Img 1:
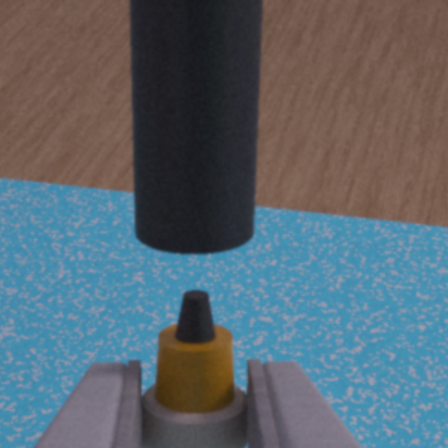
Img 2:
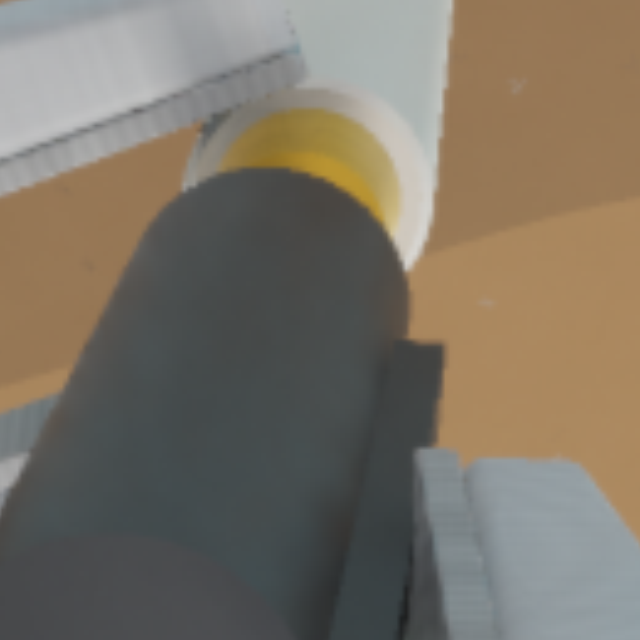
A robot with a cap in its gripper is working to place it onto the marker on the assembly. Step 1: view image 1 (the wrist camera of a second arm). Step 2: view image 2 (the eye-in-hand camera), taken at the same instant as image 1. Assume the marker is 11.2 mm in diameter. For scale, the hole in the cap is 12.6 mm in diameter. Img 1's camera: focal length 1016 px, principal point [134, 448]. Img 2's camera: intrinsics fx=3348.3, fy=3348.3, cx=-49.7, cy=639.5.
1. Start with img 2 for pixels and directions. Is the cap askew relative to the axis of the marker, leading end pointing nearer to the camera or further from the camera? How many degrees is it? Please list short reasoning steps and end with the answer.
If it were straight, the cap would be seen about 16° from end-on
It's seen about 17° from end-on
Its back end leans 17 - 16 = 1° further from the camera, so its leading end points nearer to the camera
Final answer: nearer, 1 deg
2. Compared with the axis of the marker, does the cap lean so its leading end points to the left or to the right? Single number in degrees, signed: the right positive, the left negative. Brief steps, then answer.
Leading end at [266, 305]
30 mm back along its center line: [201, 489]
If it were straight, that would be at [220, 486]
The difference has a component of 18.0 px to the left
At about 22.42 px/mm, that's 18.0 / 22.42 = 0.8 mm
Its back end leans asin(0.8 / 30) = 2° that way, so its leading end points to the right
Final answer: +2
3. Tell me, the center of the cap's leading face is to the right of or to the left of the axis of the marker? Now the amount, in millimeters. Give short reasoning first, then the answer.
Leading end at [266, 305], marker at [290, 266]
Gap along the axis ≈ 8.3 mm
Pushed straight on, it lands at [277, 264]
Its miss has a component of 13.4 px to the left
Scale that way ≈ 18.17 px/mm
Offset = 13.4 / 18.17 = 0.7 mm
Final answer: left, 0.7 mm
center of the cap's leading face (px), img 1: [194, 234]
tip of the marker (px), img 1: [195, 294]
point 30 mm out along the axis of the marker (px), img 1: [199, 53]
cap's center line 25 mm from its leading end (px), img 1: [195, 24]
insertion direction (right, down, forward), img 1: [0.02, 0.87, 0.49]
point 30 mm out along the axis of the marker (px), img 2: [250, 432]
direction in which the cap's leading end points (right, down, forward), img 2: [0.18, -0.37, 0.91]
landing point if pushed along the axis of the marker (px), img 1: [193, 296]
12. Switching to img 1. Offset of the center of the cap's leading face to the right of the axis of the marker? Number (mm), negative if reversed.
-0.3
